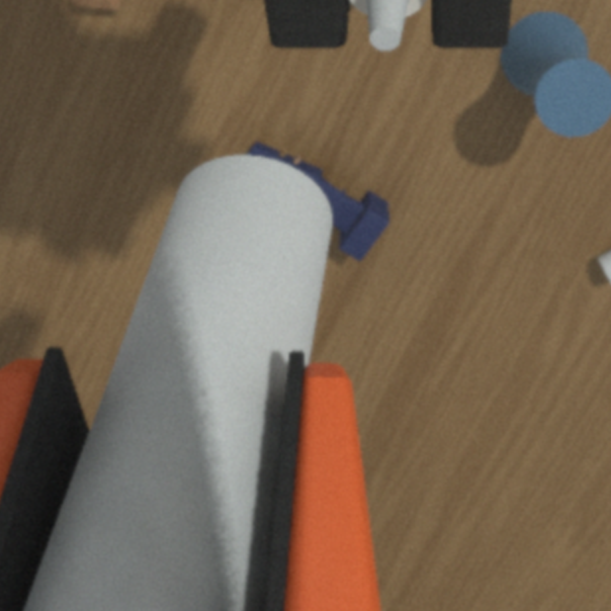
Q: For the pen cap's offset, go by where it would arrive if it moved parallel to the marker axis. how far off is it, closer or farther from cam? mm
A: farther, 3.7 mm
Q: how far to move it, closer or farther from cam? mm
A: closer, 3.7 mm
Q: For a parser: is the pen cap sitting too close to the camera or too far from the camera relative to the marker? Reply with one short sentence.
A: It is too far from the camera.
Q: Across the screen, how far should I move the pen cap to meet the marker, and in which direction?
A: 9.7 mm to the right
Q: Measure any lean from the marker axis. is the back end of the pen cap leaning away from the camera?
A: no
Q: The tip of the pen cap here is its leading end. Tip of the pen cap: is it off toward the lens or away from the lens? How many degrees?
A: Away from the lens, 4°
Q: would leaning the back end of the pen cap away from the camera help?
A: yes
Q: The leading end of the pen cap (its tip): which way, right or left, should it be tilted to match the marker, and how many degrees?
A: Left, 3°
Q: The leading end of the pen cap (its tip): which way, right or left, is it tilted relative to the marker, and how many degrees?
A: Right, 3°
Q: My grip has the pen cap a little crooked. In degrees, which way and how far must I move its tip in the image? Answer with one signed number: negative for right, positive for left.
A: 3°
